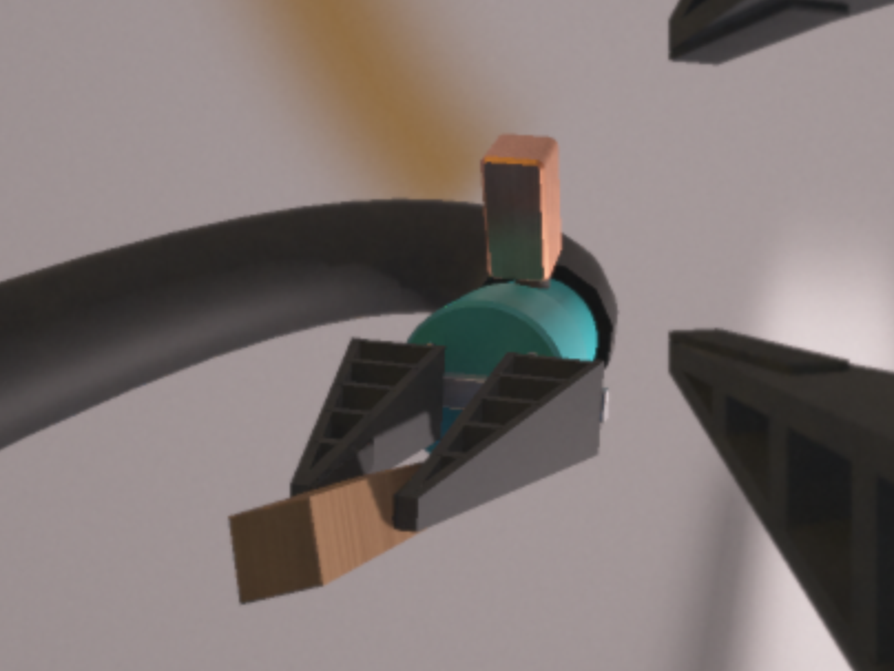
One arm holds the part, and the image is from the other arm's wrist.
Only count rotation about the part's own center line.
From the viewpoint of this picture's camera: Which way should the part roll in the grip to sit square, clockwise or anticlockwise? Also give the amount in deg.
Clockwise, 18°
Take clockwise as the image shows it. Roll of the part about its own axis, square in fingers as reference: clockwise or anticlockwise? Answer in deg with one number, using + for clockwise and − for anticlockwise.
-18
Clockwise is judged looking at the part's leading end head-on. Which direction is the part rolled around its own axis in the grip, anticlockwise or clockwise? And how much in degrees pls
Anticlockwise, 18°
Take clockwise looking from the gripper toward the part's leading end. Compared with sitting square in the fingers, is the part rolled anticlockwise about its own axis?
No
